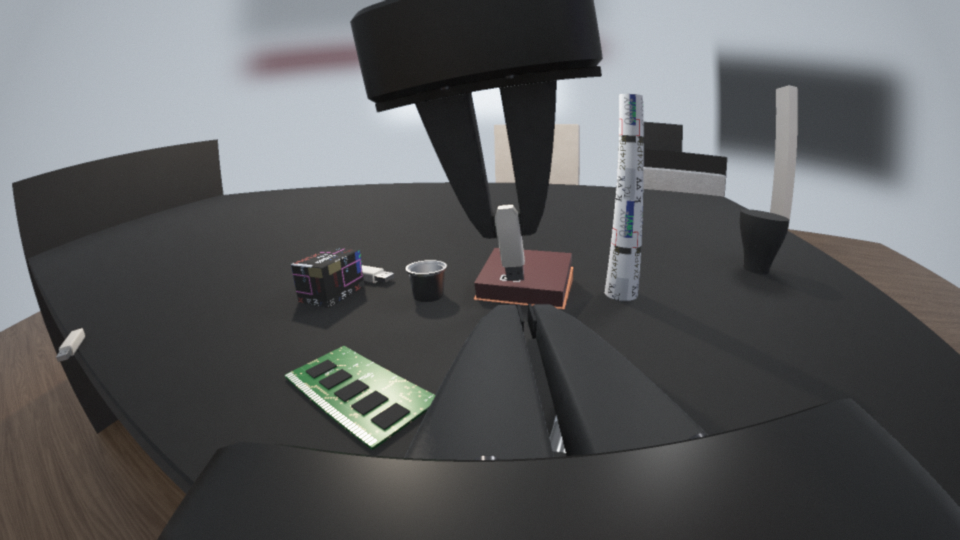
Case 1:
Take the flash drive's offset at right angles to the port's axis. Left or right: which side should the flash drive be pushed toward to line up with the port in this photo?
left
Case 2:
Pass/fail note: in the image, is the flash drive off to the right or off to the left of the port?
Off to the right
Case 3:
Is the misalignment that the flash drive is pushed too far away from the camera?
No
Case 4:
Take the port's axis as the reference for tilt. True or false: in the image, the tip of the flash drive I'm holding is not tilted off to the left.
True
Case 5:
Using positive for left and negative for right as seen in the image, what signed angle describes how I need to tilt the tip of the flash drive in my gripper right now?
4°
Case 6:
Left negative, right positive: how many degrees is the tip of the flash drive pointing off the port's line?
4°
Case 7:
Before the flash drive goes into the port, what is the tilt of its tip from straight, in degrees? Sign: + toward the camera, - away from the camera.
+3°
